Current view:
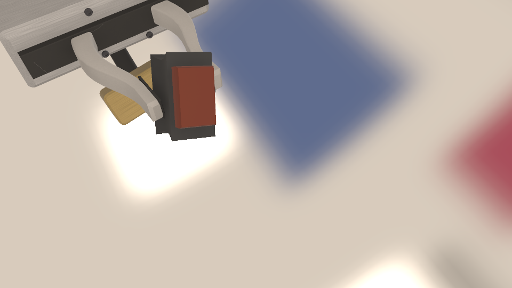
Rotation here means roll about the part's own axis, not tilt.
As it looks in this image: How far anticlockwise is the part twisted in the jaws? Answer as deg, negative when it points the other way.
-23
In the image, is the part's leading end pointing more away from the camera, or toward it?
Toward
